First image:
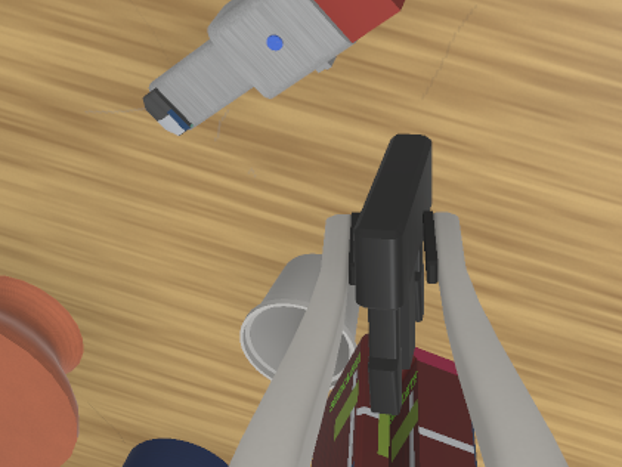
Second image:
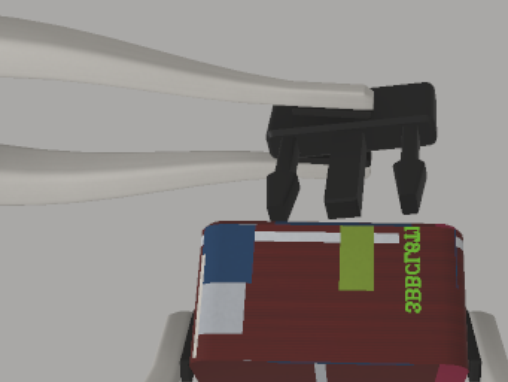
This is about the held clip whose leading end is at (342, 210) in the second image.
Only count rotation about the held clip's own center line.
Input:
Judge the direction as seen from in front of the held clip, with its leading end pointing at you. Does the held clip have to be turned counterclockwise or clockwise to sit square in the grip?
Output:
Clockwise
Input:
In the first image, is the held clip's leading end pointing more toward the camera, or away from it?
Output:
Away
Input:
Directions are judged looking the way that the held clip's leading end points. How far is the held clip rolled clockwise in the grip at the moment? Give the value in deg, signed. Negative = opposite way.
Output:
11
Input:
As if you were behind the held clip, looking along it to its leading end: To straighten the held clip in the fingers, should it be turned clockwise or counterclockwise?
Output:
Counterclockwise
